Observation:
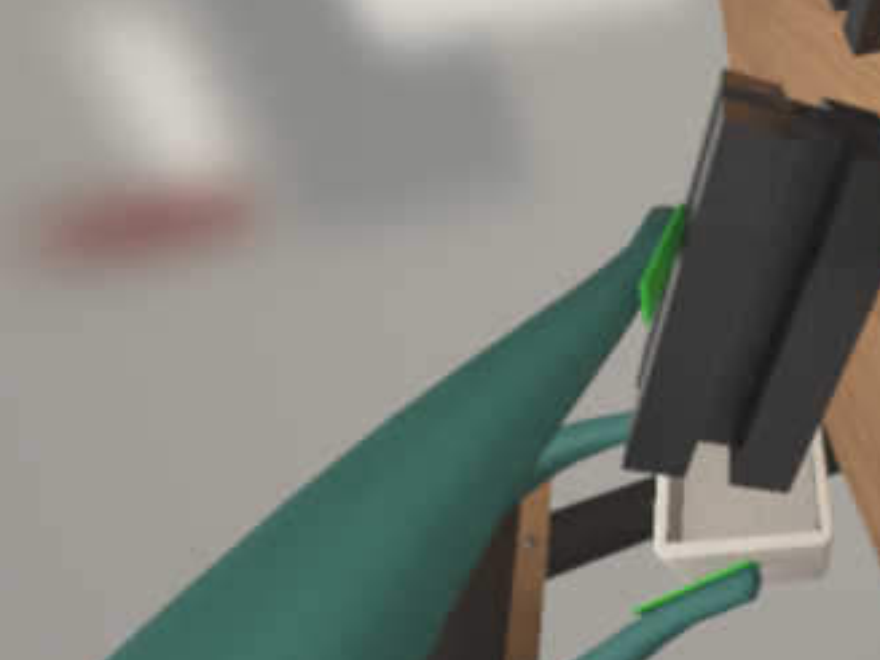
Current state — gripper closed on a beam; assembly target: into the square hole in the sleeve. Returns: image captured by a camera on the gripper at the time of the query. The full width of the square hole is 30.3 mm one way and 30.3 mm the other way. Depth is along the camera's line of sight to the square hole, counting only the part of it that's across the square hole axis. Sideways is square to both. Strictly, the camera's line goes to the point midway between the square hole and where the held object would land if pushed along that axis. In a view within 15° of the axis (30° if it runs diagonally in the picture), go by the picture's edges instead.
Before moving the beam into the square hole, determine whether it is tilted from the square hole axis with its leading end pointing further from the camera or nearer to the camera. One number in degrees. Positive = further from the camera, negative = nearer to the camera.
-18
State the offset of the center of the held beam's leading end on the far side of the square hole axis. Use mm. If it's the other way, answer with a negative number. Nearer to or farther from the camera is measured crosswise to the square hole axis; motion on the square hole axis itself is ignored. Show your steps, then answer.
Leading end at [708, 416], square hole at [741, 454]
Gap along the axis ≈ 13.7 mm
Pushed straight in, it lands at [716, 438]
Its miss has a component of 24.6 px further from the camera
Scale that way ≈ 4.82 px/mm
Offset = 24.6 / 4.82 = 5.1 mm
=> 5.1
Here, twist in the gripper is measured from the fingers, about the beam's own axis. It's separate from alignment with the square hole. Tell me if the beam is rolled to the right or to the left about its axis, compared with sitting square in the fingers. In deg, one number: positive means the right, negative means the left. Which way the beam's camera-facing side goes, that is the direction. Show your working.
Across its leading end, its midline runs from [632, 403] to [780, 428]
Square in the fingers, that would run from [633, 398] to [780, 433]
So it's rolled about 5° to the right
=> 5
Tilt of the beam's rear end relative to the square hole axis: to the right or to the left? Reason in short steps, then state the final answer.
Leading end at [708, 416]
50 mm back along its center line: [786, 194]
If it were straight, that would be at [660, 284]
The difference has a component of 156.5 px to the right
At about 6.67 px/mm, that's 156.5 / 6.67 = 23.5 mm
Its rear end leans asin(23.5 / 50) = 28° that way, so its leading end points to the left
=> Right
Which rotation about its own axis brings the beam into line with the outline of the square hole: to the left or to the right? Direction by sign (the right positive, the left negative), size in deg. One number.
2
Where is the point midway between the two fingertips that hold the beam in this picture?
[783, 211]
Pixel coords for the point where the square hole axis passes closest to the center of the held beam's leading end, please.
[735, 433]
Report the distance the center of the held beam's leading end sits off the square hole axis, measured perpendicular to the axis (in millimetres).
6.4 mm
